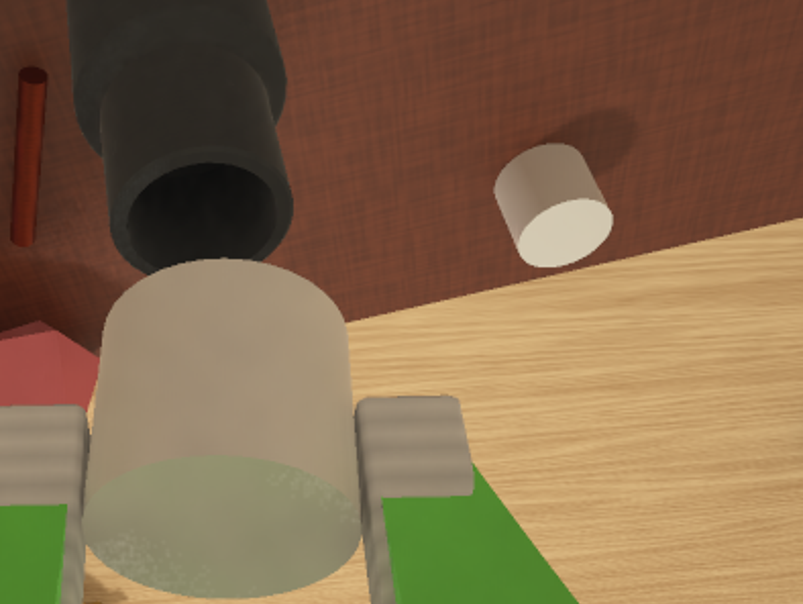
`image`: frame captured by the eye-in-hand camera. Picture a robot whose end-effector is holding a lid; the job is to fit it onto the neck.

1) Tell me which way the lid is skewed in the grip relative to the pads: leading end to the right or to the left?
right
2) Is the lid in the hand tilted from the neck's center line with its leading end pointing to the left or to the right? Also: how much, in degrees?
right, 8°
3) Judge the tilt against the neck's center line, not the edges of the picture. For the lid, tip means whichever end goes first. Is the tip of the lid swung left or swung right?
It's swung right.
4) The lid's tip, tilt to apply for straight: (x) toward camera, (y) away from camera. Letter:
x
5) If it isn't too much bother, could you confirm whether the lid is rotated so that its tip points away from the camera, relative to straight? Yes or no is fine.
Yes
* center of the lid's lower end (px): [224, 344]
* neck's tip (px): [202, 222]
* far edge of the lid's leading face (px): [236, 416]
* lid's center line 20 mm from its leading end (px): [221, 519]
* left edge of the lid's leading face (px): [105, 351]
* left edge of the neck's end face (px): [111, 239]
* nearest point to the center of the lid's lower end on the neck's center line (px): [222, 338]
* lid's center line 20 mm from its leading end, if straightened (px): [255, 519]
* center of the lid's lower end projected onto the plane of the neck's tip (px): [204, 228]
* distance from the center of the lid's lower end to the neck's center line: 0.0009 m
